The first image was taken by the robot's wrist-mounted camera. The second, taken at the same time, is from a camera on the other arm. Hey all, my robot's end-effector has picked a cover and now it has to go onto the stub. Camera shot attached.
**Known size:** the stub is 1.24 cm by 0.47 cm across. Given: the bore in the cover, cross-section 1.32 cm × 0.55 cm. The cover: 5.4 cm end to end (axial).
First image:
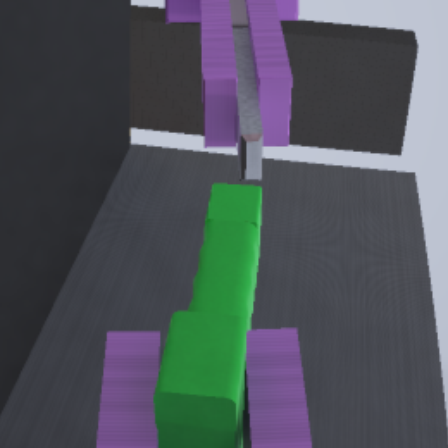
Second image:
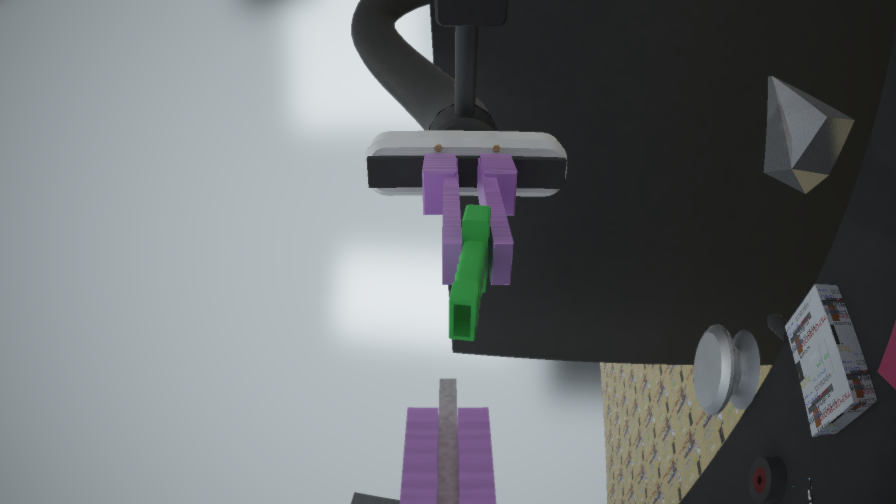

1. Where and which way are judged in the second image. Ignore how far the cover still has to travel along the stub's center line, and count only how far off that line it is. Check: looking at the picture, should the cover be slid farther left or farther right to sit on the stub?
Farther left
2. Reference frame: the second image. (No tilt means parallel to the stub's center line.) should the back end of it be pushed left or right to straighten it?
left
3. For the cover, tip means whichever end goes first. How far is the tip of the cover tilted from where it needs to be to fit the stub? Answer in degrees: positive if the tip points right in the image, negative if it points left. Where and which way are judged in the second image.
-8°
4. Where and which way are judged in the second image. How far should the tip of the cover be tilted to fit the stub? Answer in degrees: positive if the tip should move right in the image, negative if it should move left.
+8°
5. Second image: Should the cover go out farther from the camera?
Yes
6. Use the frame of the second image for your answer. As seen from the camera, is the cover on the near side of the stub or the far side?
near
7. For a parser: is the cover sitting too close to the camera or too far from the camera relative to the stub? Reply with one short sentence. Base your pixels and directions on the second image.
It is too close to the camera.
